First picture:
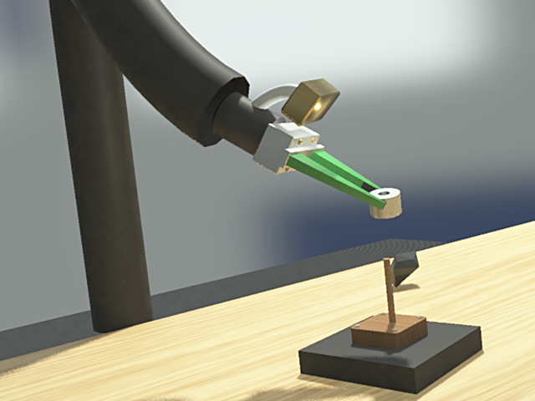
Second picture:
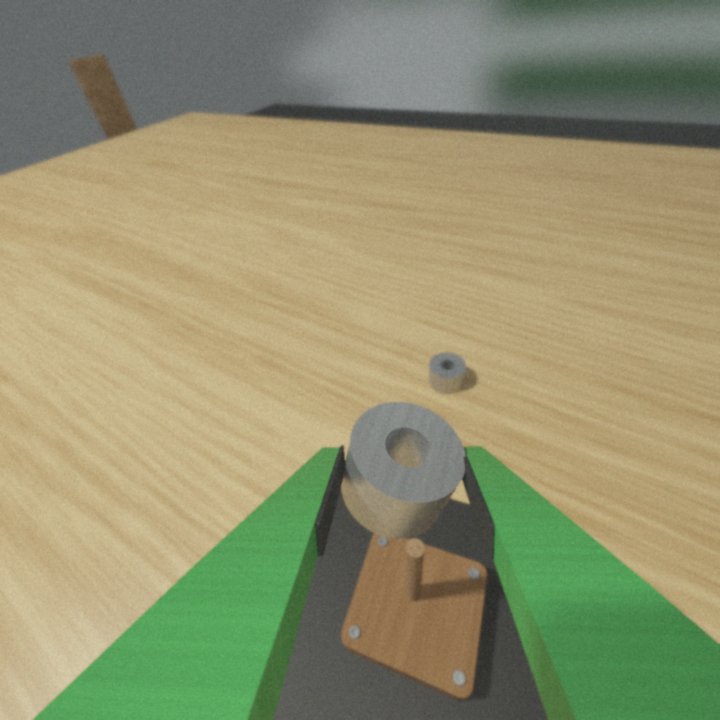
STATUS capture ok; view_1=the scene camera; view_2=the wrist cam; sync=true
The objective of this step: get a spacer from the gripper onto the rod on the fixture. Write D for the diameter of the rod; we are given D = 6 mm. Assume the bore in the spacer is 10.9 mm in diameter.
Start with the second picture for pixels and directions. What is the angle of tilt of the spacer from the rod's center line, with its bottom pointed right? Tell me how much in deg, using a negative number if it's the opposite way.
-13.3
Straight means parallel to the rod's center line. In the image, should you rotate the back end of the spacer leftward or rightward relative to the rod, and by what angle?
Leftward, 13.3°
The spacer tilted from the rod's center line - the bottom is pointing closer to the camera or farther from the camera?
closer
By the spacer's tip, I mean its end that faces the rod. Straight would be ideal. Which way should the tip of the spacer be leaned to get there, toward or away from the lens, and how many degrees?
Away from the lens, 3.4°
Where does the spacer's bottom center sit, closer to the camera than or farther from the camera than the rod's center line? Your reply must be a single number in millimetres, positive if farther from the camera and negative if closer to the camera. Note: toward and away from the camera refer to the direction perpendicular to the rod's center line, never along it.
+1.8
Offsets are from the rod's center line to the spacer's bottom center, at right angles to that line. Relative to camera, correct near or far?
Near
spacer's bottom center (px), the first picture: (386, 213)
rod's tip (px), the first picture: (386, 258)
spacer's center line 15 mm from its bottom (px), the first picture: (384, 197)
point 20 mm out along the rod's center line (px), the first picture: (384, 236)
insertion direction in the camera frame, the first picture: [0.11, 0.99, 0.08]
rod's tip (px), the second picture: (415, 547)
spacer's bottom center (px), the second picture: (392, 486)
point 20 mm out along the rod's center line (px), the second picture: (415, 523)
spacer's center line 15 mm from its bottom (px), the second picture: (404, 454)
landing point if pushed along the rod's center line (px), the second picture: (395, 541)
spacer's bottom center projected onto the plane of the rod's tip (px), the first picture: (390, 257)
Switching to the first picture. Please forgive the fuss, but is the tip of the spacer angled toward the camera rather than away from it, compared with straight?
No
